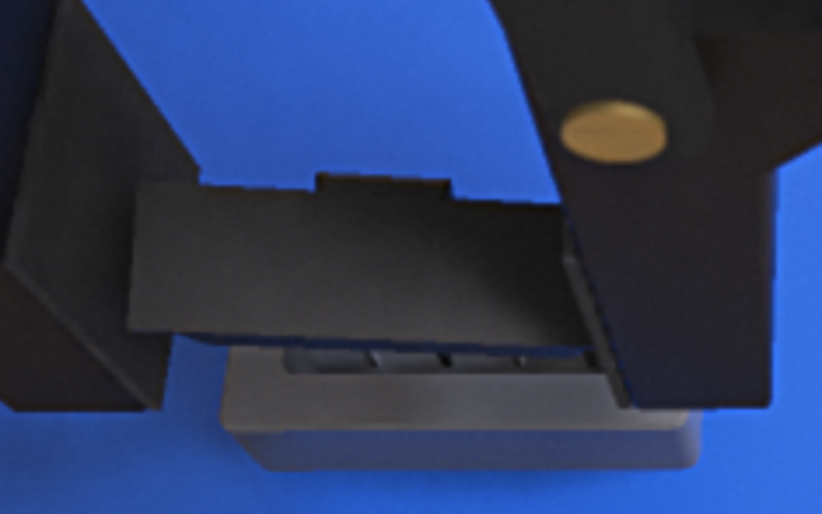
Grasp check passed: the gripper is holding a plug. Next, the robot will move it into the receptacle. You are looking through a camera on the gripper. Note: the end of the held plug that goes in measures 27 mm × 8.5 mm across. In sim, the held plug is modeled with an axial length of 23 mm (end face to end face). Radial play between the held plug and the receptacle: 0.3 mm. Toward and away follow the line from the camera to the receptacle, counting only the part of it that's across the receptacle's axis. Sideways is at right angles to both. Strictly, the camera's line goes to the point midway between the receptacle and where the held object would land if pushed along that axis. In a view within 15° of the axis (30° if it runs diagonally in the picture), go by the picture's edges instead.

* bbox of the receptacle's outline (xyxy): [280, 267, 638, 375]
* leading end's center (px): [397, 294]
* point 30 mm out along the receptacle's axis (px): [368, 143]
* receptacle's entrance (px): [461, 320]
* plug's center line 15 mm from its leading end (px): [385, 276]
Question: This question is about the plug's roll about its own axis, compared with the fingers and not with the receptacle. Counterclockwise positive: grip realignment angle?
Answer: +2°
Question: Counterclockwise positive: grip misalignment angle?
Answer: -2°
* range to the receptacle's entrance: 16.2 cm
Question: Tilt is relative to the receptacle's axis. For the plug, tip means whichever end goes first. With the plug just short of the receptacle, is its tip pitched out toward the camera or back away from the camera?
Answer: Back away from the camera
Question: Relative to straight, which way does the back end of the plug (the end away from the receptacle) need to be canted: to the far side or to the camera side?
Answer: Far side
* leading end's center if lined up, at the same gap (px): [424, 249]
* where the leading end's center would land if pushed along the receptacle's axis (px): [437, 362]
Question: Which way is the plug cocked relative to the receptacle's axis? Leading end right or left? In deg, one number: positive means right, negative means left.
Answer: 0
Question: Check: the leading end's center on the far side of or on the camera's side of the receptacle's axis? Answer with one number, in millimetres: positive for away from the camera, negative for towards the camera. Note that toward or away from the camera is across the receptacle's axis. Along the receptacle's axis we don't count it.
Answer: -2
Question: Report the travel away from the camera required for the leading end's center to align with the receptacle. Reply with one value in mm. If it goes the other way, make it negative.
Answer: 2
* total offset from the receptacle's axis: 4 mm
